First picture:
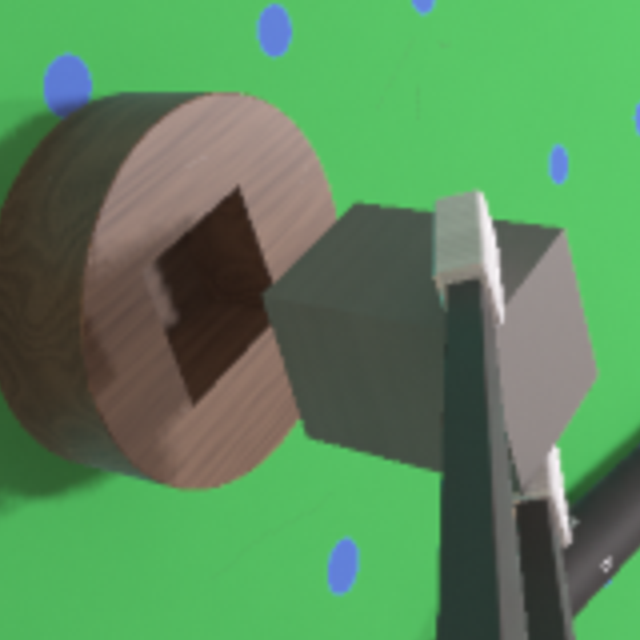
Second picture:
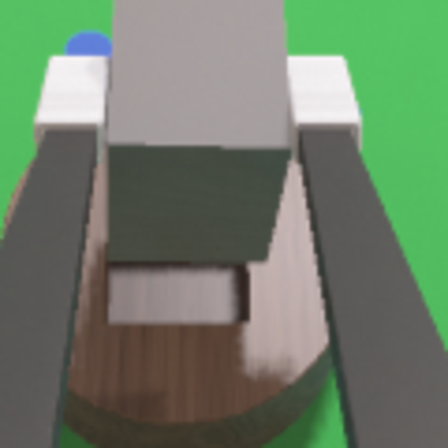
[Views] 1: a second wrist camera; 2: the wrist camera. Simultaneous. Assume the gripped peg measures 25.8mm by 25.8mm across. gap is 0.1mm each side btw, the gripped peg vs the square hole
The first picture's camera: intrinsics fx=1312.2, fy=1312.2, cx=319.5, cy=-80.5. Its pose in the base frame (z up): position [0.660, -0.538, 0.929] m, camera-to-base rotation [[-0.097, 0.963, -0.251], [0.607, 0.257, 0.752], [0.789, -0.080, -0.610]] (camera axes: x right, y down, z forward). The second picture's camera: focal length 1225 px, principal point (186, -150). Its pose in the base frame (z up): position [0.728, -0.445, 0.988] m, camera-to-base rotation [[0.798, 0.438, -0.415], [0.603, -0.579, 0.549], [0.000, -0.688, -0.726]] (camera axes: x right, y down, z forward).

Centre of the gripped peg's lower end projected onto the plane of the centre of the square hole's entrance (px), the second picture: (186, 251)
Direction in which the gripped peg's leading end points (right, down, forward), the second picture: [-0.05, 0.68, 0.73]
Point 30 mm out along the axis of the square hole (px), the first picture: (361, 311)
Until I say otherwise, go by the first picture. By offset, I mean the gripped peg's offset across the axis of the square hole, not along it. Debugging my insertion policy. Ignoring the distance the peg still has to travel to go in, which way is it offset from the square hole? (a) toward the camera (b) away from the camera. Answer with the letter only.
b
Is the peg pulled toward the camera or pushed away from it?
pushed
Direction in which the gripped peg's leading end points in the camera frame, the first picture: [-0.79, 0.03, 0.61]
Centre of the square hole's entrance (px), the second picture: (176, 251)
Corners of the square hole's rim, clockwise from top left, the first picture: (141, 271), (238, 184), (283, 312), (193, 408)
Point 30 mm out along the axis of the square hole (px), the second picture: (175, 169)
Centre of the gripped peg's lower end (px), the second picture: (187, 188)
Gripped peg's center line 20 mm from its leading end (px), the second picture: (193, 127)
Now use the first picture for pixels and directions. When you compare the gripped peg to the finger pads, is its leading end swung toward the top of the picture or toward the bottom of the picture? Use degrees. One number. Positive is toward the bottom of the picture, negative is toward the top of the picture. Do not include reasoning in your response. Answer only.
-2.8
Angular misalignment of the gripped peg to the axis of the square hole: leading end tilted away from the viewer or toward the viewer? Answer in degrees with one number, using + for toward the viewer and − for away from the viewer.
1.1
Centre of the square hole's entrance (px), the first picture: (216, 293)
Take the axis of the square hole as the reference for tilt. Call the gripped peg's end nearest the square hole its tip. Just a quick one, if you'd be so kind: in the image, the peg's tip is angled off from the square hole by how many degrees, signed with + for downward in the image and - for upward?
-2.6°
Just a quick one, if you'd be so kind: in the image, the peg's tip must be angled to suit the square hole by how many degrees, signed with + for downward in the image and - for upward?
+2.6°
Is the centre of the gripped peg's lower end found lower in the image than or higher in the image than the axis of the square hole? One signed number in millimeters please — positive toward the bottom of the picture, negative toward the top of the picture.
1.4
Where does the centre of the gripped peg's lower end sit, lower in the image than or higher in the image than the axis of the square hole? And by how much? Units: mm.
1.4 mm lower
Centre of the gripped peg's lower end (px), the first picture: (331, 316)
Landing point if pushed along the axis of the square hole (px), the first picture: (220, 302)
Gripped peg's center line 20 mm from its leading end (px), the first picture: (439, 337)
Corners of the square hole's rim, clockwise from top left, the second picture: (108, 186), (246, 186), (251, 323), (101, 323)
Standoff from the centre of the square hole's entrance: 23.5 mm
